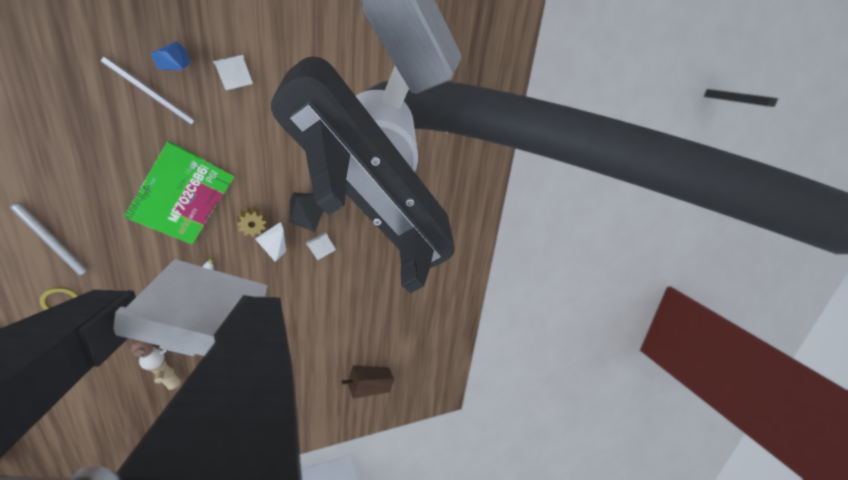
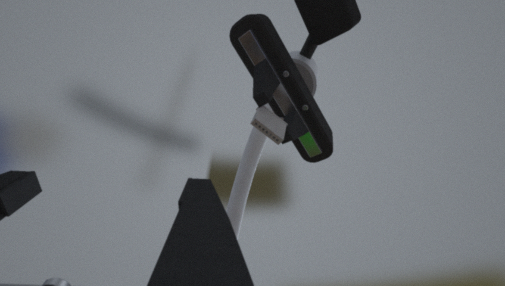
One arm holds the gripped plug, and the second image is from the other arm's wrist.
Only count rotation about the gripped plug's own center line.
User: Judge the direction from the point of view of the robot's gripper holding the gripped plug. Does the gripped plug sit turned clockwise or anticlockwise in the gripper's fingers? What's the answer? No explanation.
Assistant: Clockwise
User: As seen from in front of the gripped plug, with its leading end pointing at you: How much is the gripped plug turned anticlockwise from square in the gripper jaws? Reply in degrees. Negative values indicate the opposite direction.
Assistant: +19
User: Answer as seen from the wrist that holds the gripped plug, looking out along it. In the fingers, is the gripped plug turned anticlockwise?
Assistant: No
